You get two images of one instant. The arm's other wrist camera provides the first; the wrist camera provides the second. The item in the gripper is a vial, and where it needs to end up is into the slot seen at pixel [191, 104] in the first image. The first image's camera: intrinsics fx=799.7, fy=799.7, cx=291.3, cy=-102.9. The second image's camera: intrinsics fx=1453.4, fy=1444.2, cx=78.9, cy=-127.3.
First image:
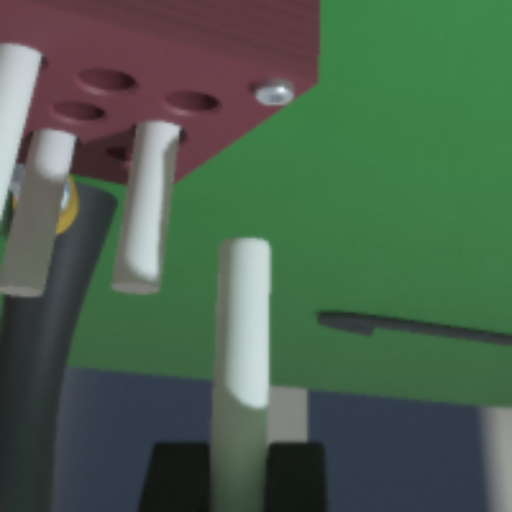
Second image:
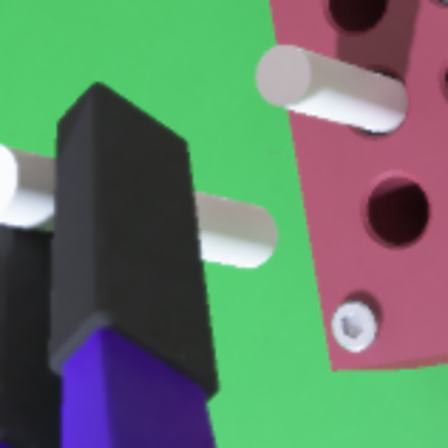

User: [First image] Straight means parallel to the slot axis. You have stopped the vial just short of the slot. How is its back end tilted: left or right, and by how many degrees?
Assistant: Right, 2.7°

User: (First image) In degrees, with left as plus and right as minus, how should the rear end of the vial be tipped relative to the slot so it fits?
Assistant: +2.7°

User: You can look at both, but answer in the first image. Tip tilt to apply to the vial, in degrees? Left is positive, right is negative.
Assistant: -2.7°

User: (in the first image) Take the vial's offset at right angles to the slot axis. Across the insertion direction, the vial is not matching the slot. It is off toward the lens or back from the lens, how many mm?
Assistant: Back from the lens, 1.5 mm.

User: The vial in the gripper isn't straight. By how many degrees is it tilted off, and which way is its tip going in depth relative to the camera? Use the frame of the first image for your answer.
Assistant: 6.1°, tip toward the camera

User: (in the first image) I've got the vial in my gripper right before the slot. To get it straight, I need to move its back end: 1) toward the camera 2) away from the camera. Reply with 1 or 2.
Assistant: 1

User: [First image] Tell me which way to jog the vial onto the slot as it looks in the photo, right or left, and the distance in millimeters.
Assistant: Left, 11.3 millimeters
